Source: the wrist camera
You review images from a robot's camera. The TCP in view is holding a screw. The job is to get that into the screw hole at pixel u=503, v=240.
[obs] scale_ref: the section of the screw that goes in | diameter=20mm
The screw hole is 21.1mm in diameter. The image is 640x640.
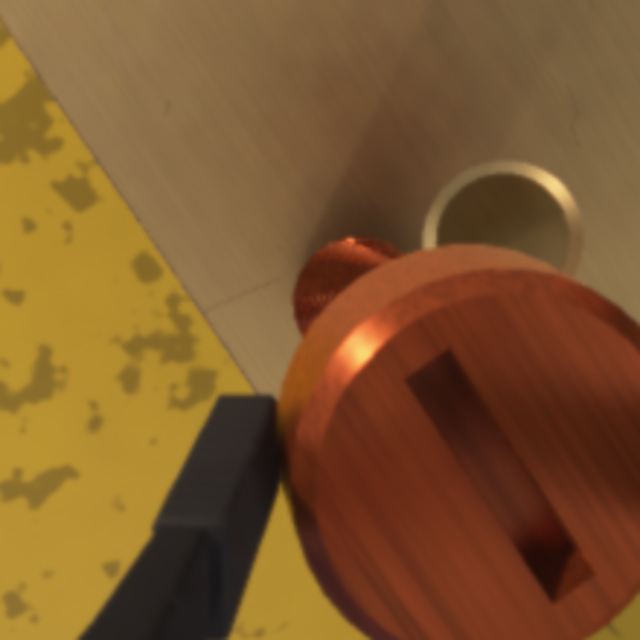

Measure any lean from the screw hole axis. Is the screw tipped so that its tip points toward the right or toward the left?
Its tip points toward the left.
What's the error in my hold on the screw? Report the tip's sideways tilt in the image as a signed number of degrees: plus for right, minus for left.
-7°
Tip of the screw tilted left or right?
Left
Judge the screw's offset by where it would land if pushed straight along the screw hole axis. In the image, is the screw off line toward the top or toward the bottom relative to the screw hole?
Toward the bottom
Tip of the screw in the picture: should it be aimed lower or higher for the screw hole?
higher
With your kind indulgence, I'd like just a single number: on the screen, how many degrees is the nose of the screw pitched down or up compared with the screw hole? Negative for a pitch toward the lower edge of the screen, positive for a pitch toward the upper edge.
-3°
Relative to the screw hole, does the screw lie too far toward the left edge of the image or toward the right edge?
It lies too far toward the left edge.
